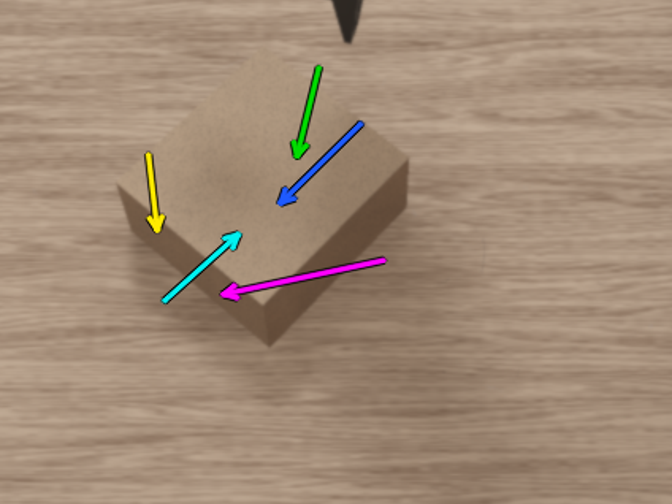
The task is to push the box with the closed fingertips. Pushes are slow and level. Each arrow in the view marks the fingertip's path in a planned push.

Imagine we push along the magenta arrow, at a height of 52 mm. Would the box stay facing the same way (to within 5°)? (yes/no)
no
